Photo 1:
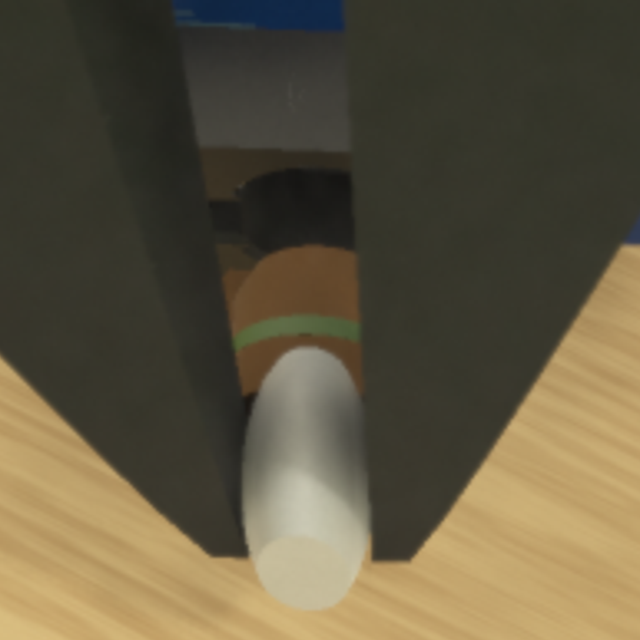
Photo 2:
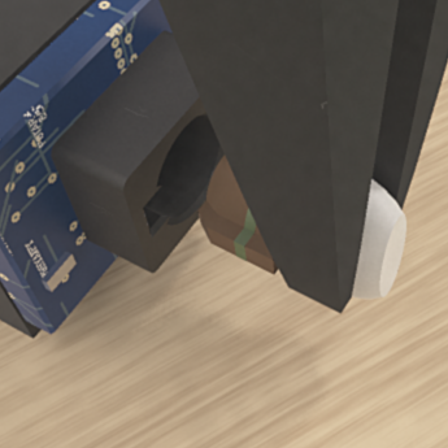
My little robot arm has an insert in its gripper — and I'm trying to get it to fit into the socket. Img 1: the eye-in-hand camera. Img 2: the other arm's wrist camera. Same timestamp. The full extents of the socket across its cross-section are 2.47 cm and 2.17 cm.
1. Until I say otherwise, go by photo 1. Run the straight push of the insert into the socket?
Not yet. Shift the insert 2.1 mm away from the viewer. Then guide it straight in.
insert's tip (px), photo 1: (321, 281)
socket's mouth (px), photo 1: (324, 226)
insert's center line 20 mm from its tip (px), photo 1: (311, 443)
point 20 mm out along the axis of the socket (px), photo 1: (315, 380)
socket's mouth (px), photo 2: (192, 169)
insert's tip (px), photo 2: (229, 179)
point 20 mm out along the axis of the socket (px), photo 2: (280, 211)
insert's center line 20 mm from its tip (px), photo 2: (320, 223)
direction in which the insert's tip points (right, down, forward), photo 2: [-0.87, -0.43, 0.23]
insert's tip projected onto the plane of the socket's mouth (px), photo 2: (191, 162)
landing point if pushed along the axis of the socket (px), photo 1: (324, 216)
